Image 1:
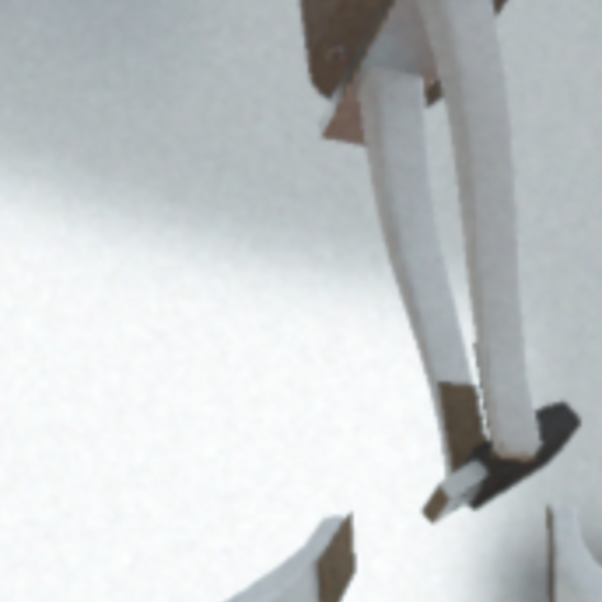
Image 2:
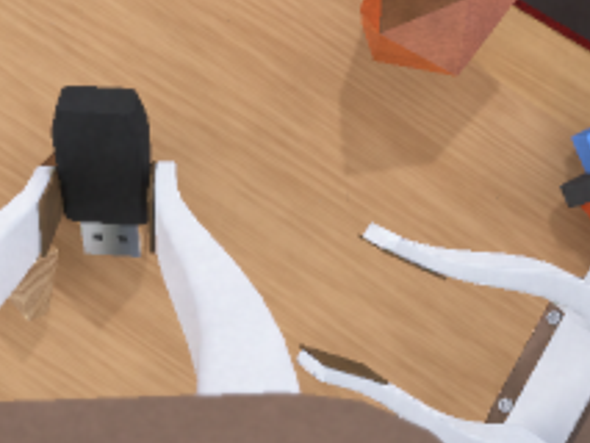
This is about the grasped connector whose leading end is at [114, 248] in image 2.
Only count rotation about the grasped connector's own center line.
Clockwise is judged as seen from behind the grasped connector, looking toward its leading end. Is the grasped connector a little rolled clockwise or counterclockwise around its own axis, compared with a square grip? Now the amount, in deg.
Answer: clockwise, 8 deg
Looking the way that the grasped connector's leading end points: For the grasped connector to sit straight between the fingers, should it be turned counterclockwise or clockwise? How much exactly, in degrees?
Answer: counterclockwise, 8 deg
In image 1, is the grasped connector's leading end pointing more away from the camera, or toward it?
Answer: toward
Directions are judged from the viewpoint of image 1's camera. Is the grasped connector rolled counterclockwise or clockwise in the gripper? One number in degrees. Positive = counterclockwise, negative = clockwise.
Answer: 8
